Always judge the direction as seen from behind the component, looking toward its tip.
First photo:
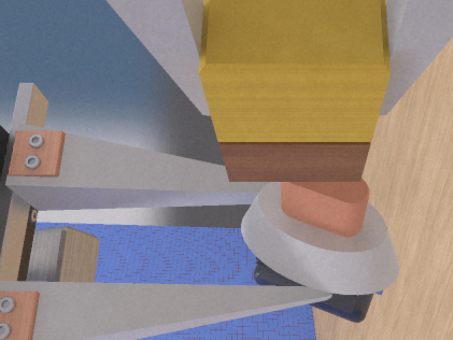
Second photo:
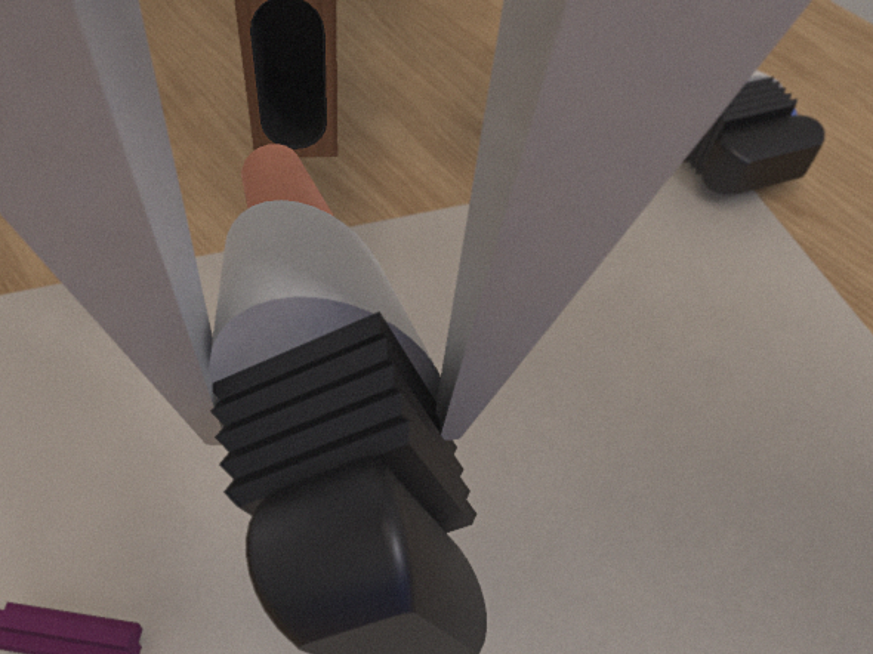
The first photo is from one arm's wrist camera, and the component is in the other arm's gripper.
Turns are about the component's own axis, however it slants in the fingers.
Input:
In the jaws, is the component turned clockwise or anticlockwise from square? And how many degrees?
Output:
anticlockwise, 22.4 degrees
